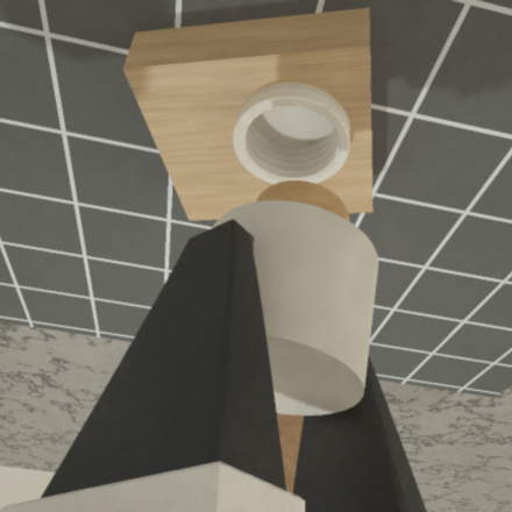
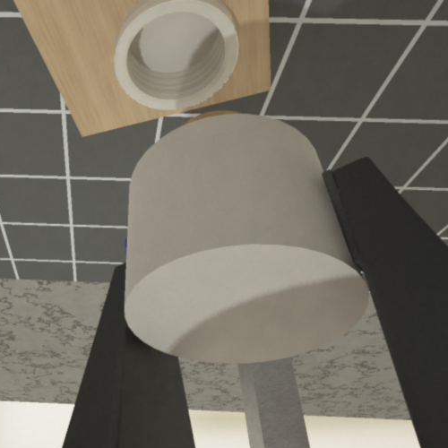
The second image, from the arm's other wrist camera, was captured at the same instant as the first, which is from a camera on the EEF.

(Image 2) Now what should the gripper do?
Tilt the grasped part's back end 6° to the far side, pivoting on its tip. Shift the grasped part 6.7 mm left and 5.1 mm to the near side. Then guide it straight in.
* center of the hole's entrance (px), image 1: (291, 146)
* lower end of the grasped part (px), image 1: (302, 212)
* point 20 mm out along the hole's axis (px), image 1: (286, 199)
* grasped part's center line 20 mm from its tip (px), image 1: (288, 279)
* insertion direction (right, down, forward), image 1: [0.07, -0.86, 0.51]
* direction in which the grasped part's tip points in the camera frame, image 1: [0.18, -0.86, 0.49]
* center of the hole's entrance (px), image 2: (175, 61)
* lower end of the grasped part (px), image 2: (214, 150)
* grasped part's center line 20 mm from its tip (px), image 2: (223, 211)
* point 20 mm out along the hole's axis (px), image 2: (180, 111)
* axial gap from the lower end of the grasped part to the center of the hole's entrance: 30.2 mm
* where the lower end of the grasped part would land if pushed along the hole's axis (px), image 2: (202, 72)
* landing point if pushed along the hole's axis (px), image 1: (307, 127)

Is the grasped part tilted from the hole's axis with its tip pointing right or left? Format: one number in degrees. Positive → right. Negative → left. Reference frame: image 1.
6

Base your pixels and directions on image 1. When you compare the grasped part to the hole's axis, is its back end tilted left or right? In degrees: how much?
left, 6°
